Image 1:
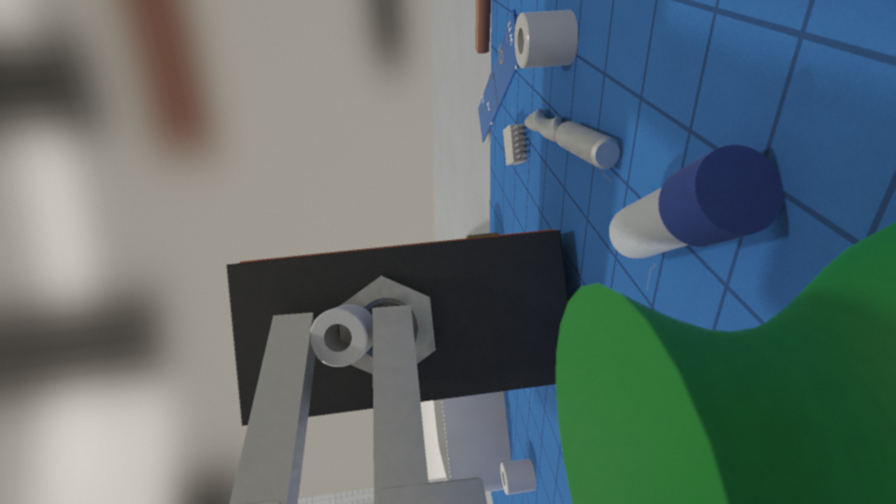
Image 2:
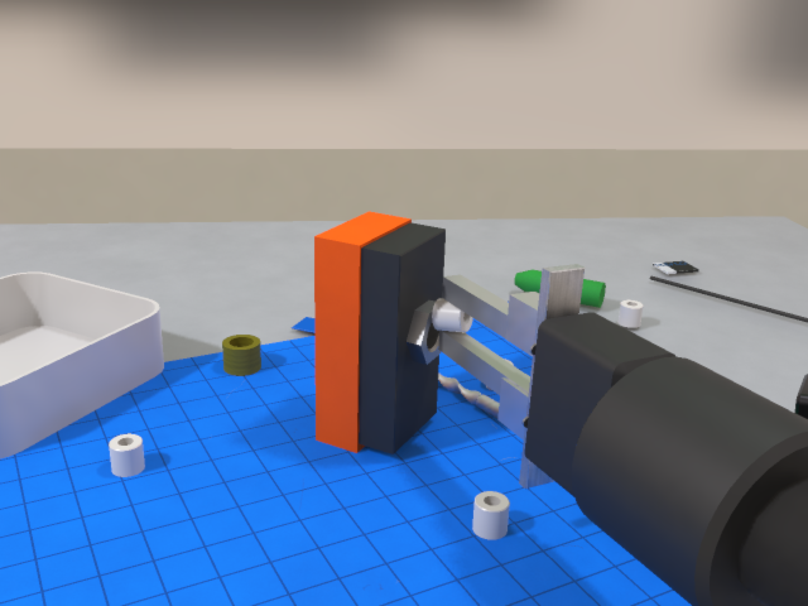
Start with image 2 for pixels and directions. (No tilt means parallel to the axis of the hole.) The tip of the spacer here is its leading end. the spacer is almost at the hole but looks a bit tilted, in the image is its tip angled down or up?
its tip is angled down.
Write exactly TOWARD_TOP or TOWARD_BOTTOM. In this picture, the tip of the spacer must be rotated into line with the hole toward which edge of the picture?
TOWARD_TOP
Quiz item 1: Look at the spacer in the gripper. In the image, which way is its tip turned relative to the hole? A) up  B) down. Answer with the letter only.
B
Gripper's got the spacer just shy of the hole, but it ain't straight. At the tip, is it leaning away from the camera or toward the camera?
Away
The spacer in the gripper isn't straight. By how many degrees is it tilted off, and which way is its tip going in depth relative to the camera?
4°, tip away from the camera
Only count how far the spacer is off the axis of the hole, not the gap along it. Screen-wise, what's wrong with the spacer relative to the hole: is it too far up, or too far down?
It's too far up on the screen.
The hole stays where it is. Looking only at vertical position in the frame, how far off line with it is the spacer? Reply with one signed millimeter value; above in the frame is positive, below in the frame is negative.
+10.5 mm
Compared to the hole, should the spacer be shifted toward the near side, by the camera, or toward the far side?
Toward the far side, 3.9 mm.
